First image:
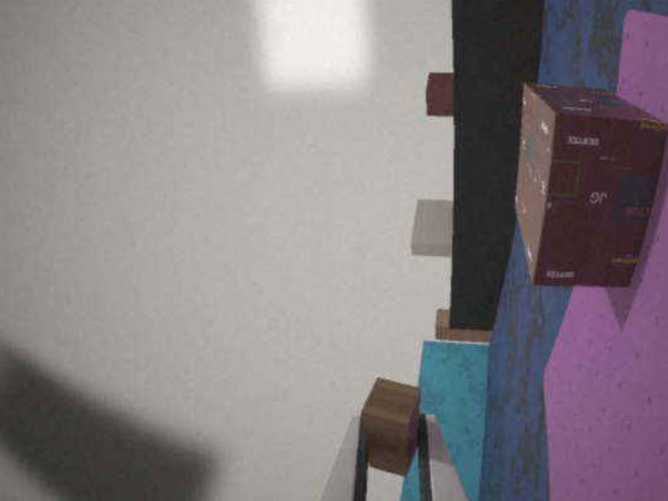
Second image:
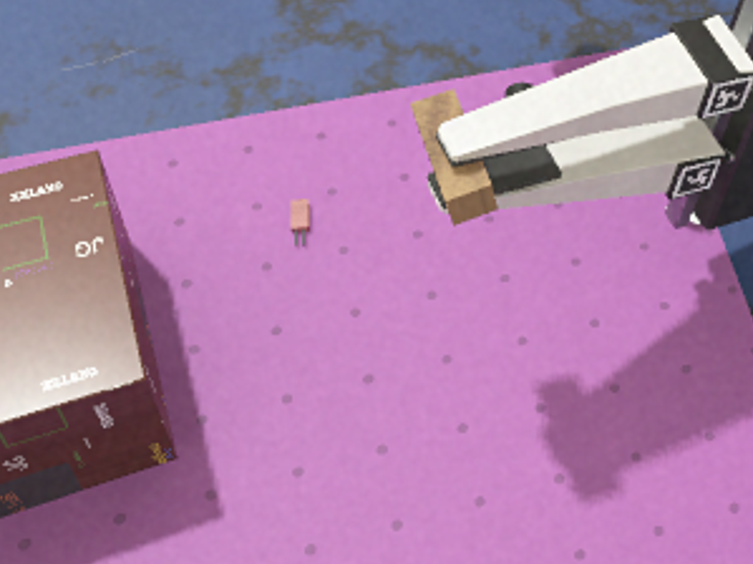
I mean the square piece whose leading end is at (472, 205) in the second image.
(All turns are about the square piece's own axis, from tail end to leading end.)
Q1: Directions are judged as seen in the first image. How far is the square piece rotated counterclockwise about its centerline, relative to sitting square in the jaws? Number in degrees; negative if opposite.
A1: -18.5
